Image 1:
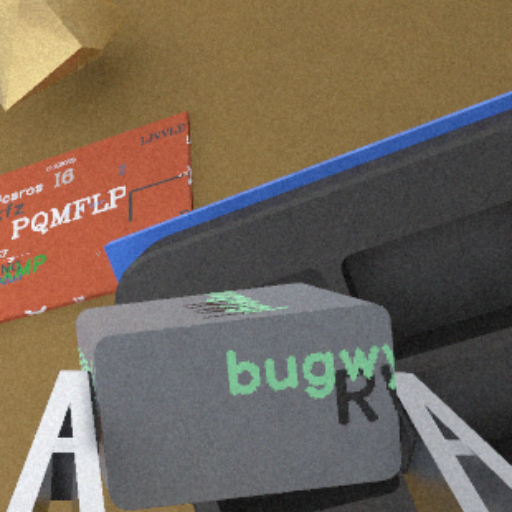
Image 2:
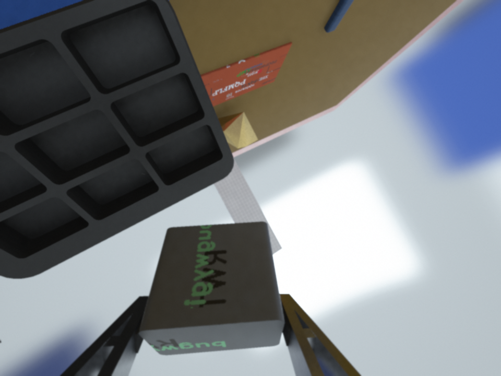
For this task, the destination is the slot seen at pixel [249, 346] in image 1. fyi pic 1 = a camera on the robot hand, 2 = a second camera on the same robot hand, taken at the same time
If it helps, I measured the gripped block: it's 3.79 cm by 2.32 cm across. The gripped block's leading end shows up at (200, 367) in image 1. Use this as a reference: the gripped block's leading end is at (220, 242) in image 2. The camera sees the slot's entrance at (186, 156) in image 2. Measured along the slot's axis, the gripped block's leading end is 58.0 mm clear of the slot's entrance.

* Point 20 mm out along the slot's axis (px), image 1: (238, 374)
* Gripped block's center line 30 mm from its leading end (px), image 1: (243, 403)
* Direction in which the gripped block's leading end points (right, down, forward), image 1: [0.01, -0.12, 0.99]
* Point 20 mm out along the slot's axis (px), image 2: (194, 172)
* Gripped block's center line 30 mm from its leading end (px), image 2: (217, 327)
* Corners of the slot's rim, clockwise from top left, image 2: (143, 154), (209, 123), (224, 158), (166, 187)
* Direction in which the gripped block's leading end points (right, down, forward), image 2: [-0.07, -0.64, 0.76]
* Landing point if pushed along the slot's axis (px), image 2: (191, 175)
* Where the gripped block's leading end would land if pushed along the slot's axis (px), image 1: (242, 286)
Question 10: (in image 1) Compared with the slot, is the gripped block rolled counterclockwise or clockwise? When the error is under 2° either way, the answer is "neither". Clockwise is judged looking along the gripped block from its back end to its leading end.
Clockwise
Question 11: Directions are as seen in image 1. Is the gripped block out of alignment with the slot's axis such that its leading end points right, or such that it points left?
Left
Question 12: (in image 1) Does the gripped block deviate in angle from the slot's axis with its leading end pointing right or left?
Left
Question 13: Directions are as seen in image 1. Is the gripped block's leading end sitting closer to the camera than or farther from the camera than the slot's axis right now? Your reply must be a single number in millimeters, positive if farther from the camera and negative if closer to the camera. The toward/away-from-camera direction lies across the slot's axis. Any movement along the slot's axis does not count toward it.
-11.4
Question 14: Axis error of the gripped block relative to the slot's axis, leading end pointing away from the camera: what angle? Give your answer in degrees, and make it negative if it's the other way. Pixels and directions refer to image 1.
+15
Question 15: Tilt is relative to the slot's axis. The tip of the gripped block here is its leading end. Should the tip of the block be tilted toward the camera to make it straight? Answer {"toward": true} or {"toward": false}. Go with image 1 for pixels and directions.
{"toward": true}
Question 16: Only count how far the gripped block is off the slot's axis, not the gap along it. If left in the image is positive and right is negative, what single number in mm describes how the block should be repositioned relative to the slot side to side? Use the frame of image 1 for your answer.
-6.4 mm
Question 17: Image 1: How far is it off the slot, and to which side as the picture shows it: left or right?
6.4 mm to the left
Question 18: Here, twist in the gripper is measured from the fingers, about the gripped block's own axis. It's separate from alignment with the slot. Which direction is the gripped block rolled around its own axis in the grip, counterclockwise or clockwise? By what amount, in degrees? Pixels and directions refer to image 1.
Counterclockwise, 7°
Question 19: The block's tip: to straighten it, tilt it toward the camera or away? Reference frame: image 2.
Away, by 3°.
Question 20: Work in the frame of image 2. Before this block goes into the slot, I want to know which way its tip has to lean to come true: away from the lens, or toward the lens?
Away from the lens
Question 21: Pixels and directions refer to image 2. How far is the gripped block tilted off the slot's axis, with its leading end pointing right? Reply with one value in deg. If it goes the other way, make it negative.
+21
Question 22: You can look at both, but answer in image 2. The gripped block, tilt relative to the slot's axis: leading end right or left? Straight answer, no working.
Right
